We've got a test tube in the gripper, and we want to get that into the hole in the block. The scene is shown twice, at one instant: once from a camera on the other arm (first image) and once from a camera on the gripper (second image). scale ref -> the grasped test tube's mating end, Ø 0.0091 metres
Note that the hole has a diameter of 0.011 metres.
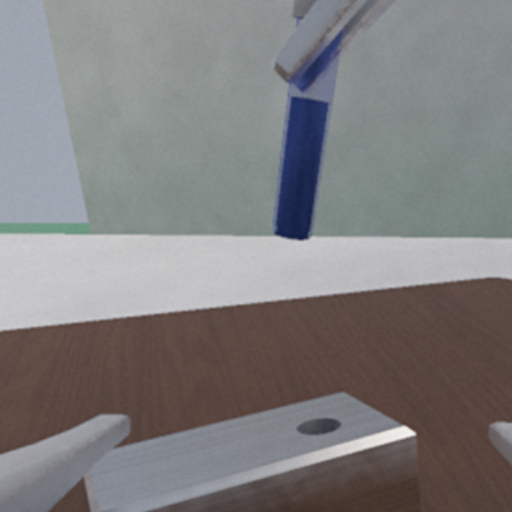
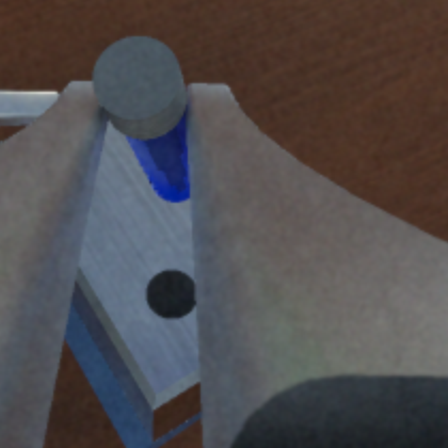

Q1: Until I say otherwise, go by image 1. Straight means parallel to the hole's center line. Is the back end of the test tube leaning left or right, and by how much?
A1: Right, 15°
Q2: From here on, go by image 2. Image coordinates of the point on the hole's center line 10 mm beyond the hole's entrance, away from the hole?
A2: [172, 273]
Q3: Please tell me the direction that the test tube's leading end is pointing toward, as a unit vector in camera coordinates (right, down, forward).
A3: [0.10, 0.38, 0.92]
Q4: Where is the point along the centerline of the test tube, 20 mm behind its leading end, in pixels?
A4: [163, 144]
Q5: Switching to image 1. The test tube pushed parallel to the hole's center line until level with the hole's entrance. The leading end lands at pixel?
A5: [315, 426]
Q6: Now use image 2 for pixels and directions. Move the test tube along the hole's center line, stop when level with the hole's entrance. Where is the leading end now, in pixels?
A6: [171, 290]
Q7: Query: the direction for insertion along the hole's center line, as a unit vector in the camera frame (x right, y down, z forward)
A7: [-0.03, 0.63, 0.78]
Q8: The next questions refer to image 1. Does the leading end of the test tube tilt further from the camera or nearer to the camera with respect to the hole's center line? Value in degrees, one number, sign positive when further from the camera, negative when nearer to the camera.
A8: 10
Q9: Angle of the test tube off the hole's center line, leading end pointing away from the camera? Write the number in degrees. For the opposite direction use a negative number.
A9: 10
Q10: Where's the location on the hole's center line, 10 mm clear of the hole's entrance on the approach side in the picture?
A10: [314, 387]
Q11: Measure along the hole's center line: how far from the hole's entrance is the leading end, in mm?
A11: 45.4 mm
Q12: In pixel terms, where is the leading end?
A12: [291, 235]
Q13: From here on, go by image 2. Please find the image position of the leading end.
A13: [176, 177]
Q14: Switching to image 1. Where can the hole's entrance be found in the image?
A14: [319, 426]
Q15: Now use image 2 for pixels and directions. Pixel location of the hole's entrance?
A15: [171, 294]
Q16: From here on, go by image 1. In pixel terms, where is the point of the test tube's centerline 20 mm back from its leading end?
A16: [304, 139]
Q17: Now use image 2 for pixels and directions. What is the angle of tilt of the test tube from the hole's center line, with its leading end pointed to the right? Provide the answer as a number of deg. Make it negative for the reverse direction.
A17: 6
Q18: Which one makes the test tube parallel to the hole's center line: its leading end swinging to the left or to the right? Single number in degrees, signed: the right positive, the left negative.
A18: -6
